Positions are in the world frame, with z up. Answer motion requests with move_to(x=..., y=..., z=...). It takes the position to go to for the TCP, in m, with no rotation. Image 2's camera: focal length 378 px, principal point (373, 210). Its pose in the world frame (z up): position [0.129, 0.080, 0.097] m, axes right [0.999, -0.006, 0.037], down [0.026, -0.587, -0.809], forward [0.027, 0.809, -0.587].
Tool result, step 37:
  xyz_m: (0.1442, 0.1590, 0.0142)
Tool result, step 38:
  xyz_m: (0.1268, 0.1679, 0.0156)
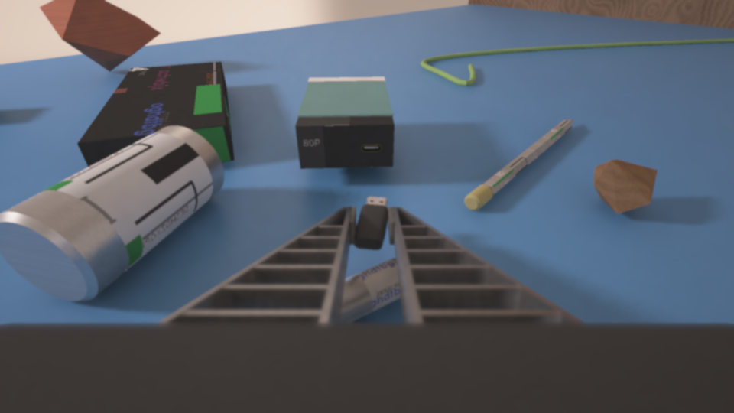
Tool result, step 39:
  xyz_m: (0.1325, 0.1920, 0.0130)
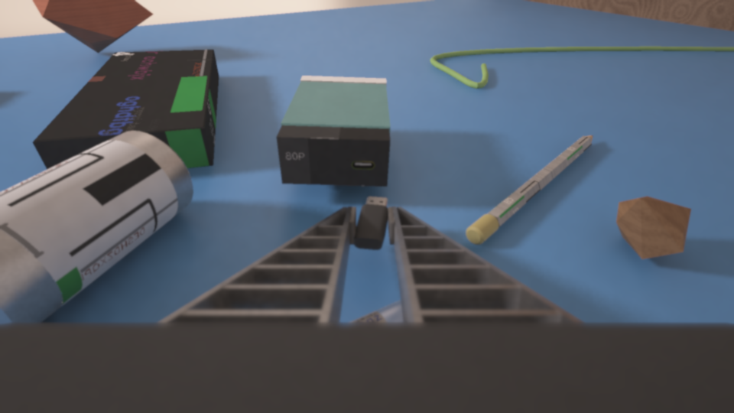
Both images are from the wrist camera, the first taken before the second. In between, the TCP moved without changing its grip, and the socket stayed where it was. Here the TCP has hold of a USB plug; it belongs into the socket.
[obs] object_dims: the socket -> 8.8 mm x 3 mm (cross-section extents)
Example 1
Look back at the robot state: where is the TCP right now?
(0.1325, 0.1920, 0.0130)
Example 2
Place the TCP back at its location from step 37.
move_to(x=0.1442, y=0.1590, z=0.0142)
